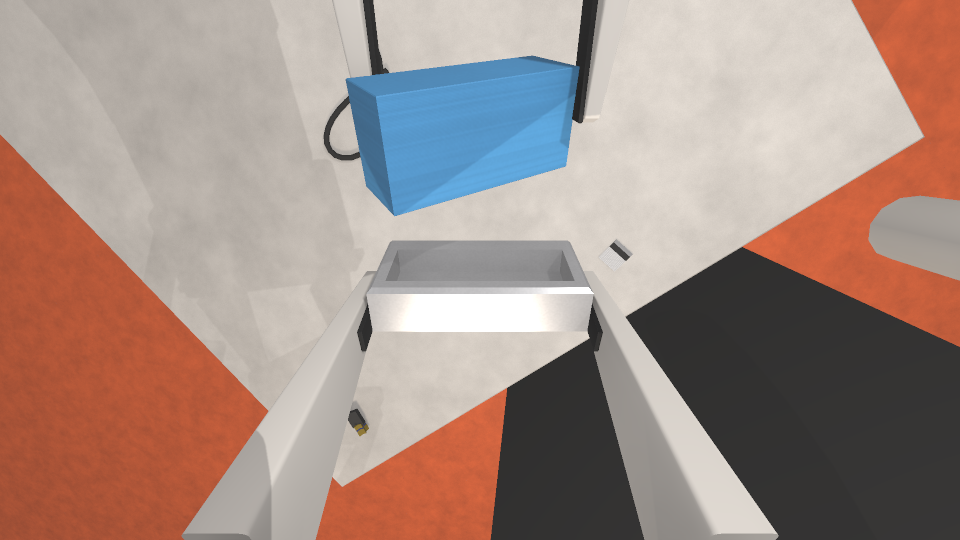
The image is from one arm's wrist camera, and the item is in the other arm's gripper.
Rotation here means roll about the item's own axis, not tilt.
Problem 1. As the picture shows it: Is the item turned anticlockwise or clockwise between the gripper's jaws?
Anticlockwise
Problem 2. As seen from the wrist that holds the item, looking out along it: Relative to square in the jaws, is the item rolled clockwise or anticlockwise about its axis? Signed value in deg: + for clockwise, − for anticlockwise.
-27
